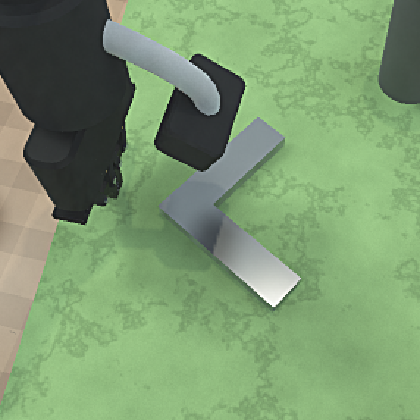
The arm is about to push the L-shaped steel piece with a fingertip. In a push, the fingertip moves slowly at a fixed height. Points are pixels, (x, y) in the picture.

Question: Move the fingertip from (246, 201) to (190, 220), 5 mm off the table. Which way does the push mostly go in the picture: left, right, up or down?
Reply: left

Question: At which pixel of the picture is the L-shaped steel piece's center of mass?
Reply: (231, 208)

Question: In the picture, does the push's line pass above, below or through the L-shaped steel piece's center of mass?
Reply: Through it

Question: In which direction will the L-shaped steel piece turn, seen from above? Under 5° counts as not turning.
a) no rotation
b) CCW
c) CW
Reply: a
